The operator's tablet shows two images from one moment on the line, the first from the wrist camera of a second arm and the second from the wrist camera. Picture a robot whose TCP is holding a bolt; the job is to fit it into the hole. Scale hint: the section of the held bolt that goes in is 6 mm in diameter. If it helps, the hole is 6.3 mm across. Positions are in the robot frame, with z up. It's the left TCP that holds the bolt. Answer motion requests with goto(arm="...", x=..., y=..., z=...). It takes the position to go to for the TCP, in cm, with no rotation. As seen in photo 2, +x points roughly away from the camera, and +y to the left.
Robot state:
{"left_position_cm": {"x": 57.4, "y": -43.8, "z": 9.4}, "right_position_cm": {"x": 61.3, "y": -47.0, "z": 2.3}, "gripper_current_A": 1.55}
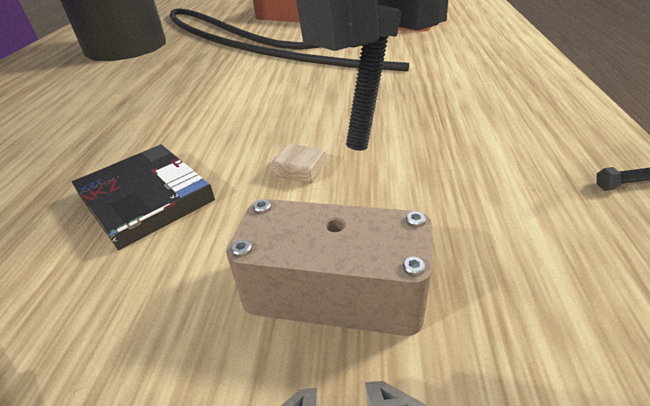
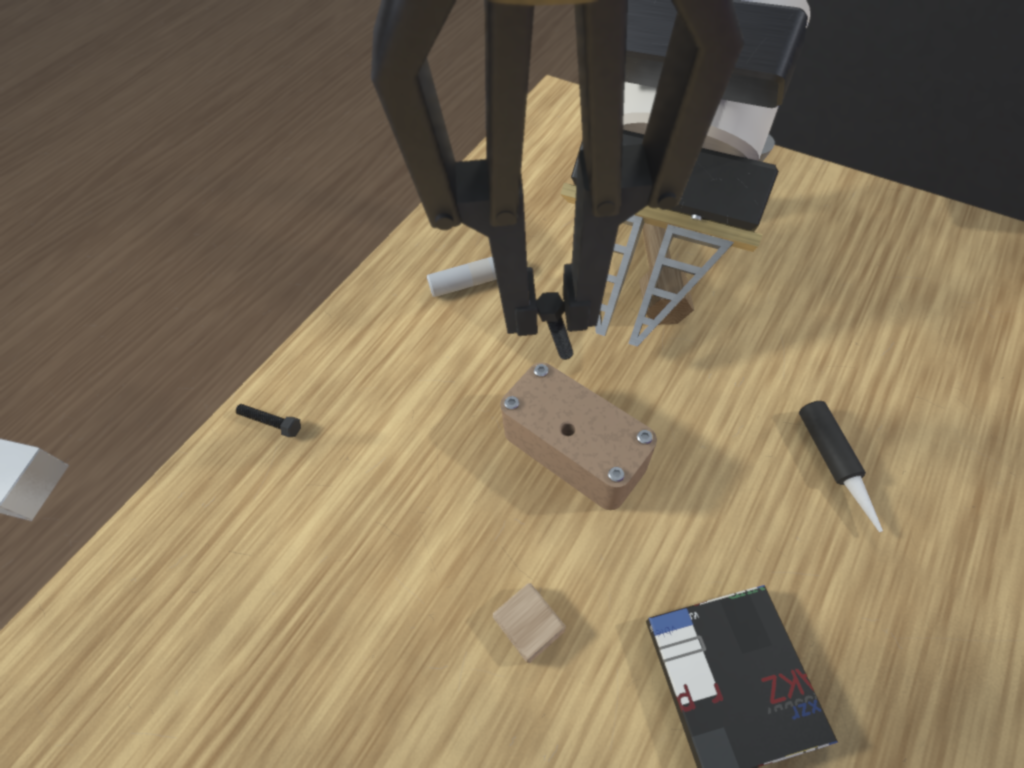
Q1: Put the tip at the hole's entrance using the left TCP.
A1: goto(arm="left", x=56.1, y=-43.9, z=5.6)
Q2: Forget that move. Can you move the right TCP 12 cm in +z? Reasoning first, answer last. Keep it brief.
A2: Now at {"x": 61.3, "y": -47.0, "z": 2.3}
Move by {"x": 0.0, "y": 0.0, "z": 12.0}
x: 61.3 + 0.0 = 61.3
y: -47.0 + 0.0 = -47.0
z: 2.3 + 12.0 = 14.3
Answer: goto(arm="right", x=61.3, y=-47.0, z=14.3)
